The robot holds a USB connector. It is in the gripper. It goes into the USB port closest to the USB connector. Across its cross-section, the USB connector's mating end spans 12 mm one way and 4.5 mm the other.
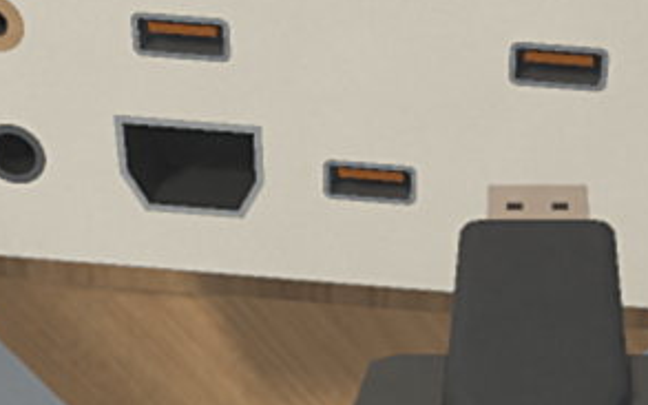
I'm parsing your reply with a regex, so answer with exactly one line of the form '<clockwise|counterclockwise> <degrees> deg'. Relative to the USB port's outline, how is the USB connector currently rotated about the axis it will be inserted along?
counterclockwise 3 deg

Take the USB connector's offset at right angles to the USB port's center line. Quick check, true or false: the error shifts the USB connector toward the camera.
False

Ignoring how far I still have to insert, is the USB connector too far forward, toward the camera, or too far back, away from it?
It's too far back.

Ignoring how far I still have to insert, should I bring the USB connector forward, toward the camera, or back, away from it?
I should bring it forward.

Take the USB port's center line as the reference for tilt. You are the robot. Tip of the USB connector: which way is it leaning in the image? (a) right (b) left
b
